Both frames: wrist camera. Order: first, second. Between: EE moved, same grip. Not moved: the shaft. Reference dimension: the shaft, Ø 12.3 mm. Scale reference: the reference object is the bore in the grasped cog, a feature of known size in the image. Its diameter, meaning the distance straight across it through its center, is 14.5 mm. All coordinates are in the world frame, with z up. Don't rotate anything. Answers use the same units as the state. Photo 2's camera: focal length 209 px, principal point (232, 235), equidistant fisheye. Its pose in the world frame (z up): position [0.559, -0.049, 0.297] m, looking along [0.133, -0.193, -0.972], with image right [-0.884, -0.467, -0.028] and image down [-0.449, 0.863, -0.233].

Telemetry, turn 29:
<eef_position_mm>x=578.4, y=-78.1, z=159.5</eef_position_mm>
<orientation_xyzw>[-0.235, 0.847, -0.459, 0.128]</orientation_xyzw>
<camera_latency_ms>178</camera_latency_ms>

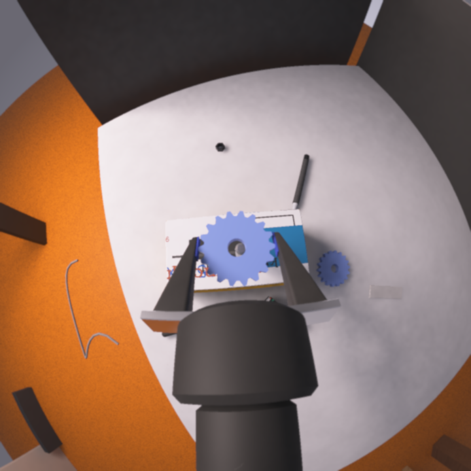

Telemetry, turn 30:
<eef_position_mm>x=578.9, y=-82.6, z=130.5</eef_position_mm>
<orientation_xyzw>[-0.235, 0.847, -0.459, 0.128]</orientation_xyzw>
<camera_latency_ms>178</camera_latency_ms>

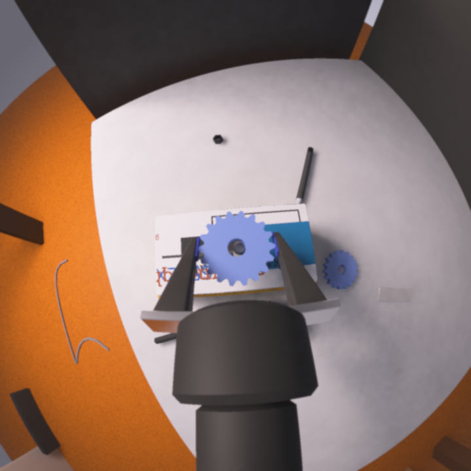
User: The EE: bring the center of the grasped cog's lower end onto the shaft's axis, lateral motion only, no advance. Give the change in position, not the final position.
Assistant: x=-1.6, y=-3.1, z=0.0
